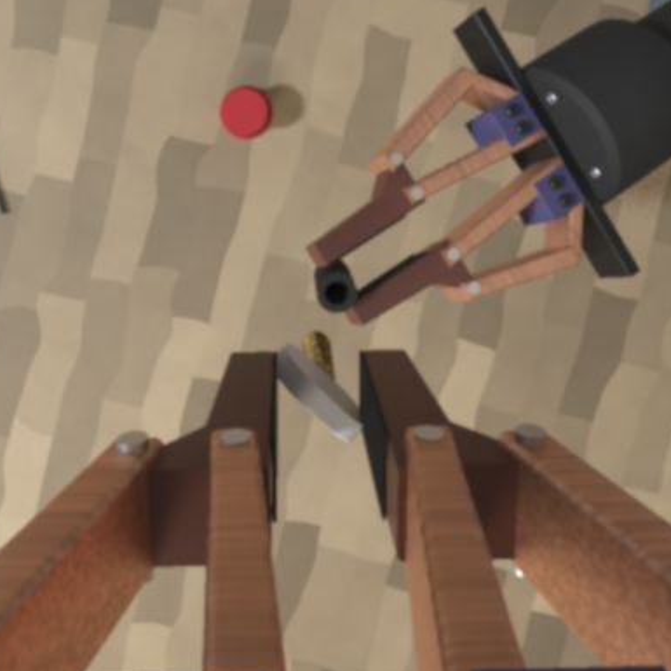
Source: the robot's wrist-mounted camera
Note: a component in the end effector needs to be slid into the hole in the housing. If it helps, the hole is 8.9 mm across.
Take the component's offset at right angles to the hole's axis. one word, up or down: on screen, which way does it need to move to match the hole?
down
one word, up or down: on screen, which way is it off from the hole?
up
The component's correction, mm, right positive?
9.6 mm
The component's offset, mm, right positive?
-9.6 mm
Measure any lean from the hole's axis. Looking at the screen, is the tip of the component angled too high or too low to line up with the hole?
Too low
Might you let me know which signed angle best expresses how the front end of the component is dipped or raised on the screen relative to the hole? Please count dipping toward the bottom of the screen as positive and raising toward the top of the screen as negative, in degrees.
+3°
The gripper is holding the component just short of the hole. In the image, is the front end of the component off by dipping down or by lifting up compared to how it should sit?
down
